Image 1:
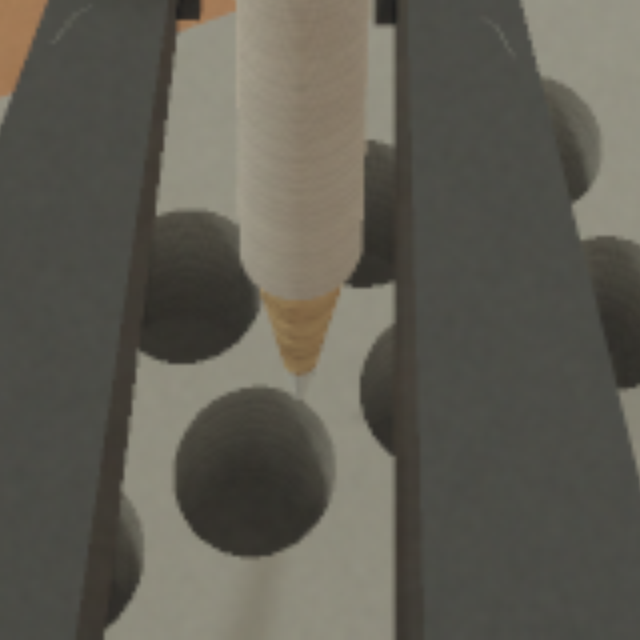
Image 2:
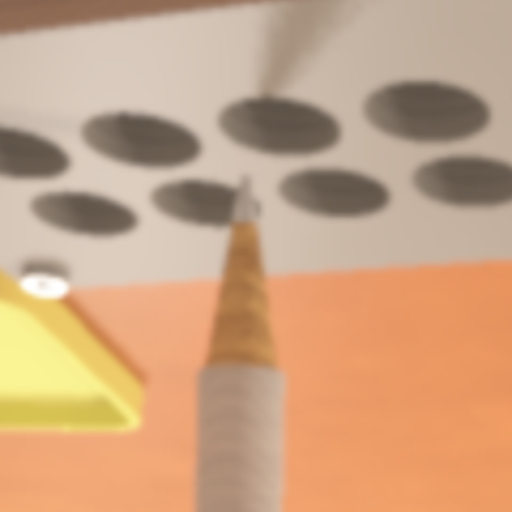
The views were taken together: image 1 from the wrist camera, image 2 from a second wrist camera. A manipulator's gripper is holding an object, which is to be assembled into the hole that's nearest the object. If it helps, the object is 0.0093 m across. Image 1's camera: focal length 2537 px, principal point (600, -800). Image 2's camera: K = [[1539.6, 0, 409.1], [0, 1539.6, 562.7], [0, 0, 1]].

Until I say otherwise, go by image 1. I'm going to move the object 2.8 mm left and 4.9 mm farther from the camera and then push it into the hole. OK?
Not yet. That move goes the wrong way. Tilt the object's tail end 4° right and 9° closer to the camera, pivoting on its leading end. Shift the object 2.8 mm left and 4.9 mm closer to the camera. Then push it straight in.
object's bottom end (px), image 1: (300, 394)
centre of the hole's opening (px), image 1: (255, 470)
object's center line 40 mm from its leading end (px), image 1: (302, 91)
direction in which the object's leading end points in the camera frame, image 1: [-0.07, 0.81, 0.58]
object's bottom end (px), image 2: (245, 175)
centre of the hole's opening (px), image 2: (279, 127)
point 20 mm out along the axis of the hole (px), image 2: (264, 309)
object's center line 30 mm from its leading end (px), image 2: (239, 455)
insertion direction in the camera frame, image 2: [0.06, -0.98, 0.20]
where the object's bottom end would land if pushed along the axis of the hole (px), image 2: (248, 144)
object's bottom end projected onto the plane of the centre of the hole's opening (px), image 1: (297, 411)
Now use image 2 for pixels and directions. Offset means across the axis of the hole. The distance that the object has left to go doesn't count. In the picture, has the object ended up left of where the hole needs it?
Yes
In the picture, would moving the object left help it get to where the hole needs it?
No
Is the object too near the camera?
No
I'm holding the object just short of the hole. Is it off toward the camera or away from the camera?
It's off away from the camera.
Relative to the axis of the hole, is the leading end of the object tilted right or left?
left
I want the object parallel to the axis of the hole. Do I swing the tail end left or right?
left
